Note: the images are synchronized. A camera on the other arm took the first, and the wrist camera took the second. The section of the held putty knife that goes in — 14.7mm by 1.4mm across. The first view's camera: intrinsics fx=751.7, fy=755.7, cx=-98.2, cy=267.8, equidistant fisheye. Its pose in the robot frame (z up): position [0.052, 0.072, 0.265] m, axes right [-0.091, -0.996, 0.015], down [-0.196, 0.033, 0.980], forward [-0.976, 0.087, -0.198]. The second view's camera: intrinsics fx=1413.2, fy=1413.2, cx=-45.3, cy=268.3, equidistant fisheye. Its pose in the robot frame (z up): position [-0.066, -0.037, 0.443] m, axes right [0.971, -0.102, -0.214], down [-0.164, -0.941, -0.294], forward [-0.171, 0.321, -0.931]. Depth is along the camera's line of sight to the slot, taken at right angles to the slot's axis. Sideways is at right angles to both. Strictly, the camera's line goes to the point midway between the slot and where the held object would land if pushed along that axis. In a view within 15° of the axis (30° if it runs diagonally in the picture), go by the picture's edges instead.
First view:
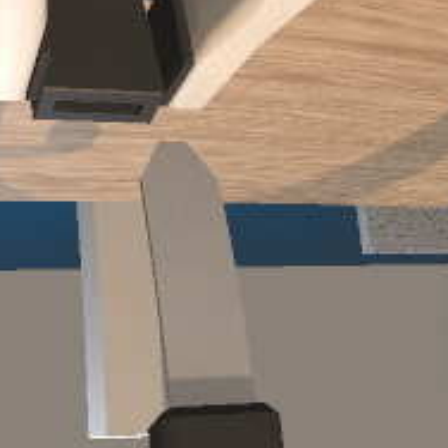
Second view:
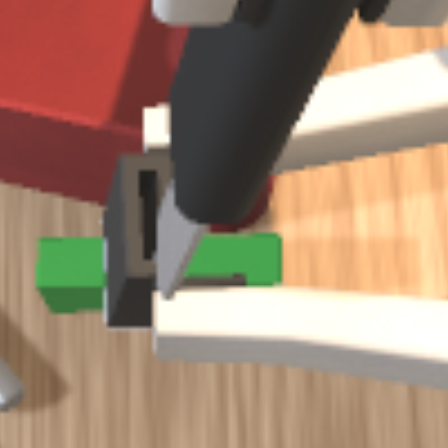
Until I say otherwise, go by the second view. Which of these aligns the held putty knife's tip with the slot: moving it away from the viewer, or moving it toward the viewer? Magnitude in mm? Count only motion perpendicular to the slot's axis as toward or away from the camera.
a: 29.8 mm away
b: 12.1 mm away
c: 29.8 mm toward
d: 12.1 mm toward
b
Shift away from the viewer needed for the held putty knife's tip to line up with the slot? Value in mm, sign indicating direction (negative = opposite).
12.1
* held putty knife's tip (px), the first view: [171, 142]
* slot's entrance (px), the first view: [98, 107]
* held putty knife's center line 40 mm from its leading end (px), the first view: [207, 357]
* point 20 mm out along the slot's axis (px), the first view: [113, 204]
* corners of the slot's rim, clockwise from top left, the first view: [55, 100], [144, 104], [139, 114], [52, 111]
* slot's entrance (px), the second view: [150, 213]
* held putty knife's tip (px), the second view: [158, 272]
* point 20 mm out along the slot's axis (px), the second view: [166, 169]
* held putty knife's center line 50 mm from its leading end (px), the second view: [208, 152]
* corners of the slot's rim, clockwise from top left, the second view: [138, 169], [157, 169], [162, 259], [143, 259]
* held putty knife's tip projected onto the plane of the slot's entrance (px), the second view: [153, 285]
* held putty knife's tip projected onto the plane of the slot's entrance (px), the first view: [165, 111]
